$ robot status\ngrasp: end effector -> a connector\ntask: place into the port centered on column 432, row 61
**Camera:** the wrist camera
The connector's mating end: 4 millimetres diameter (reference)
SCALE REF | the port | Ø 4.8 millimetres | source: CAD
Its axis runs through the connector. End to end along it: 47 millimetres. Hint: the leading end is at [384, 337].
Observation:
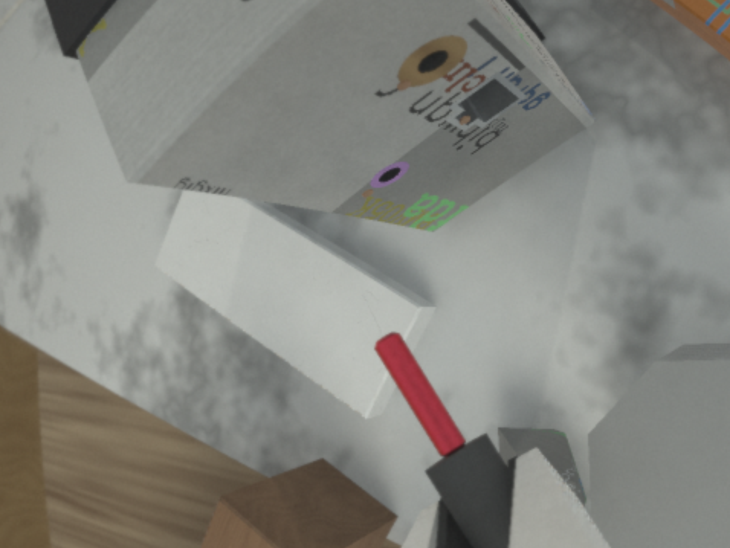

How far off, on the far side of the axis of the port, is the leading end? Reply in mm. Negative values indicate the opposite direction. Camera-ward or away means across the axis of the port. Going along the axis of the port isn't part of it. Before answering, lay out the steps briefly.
Leading end at [384, 337], port at [432, 61]
Gap along the axis ≈ 29.4 mm
Pushed straight in, it lands at [290, 164]
Its miss has a component of 18.2 px away from the camera
Scale that way ≈ 3.36 px/mm
Offset = 18.2 / 3.36 = 5.4 mm
Final answer: 5.4

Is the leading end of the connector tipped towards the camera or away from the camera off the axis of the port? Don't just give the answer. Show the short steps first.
Leading end at [384, 337]
30 mm back along its center line: [502, 527]
If it were straight, that would be at [495, 534]
The difference has a component of 3.0 px away from the camera
At about 1.2 px/mm, that's 3.0 / 1.2 = 2.5 mm
Its back end leans asin(2.5 / 30) = 5° that way, so its leading end points towards the camera
Final answer: Towards

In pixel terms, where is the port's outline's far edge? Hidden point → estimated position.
[435, 69]

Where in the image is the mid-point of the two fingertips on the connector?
[497, 497]

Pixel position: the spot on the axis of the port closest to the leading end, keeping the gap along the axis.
[543, 235]

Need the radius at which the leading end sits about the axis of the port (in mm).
24.9 mm
